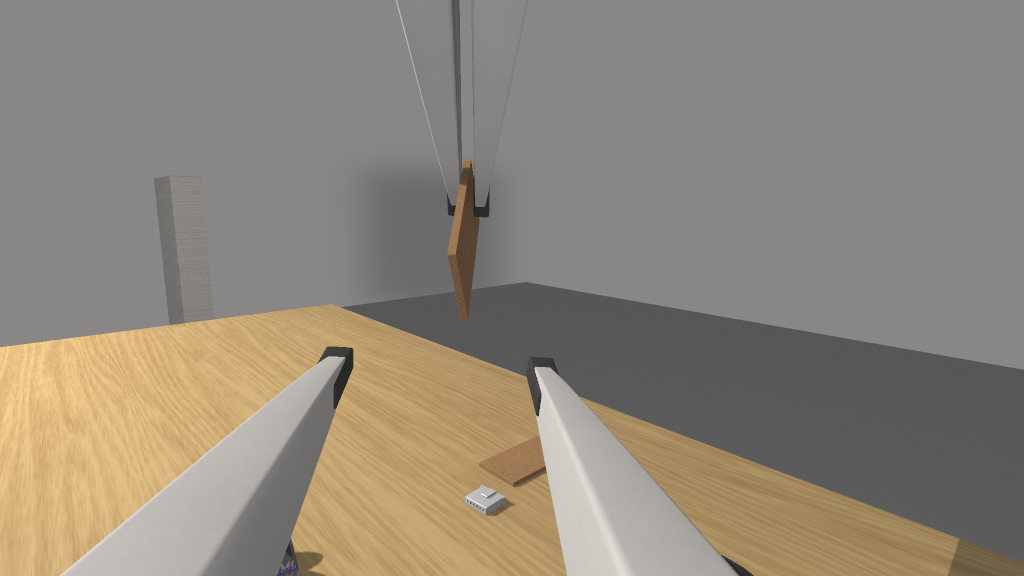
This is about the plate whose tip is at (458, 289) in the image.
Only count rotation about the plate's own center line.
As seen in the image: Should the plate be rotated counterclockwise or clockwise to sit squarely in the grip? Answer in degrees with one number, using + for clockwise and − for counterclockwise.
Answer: 6
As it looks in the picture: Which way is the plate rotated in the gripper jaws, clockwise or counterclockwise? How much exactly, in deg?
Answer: 6° counterclockwise
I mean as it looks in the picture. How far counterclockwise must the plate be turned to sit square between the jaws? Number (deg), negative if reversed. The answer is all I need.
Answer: -6
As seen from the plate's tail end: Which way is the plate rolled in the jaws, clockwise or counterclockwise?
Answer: clockwise
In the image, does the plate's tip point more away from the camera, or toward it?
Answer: toward
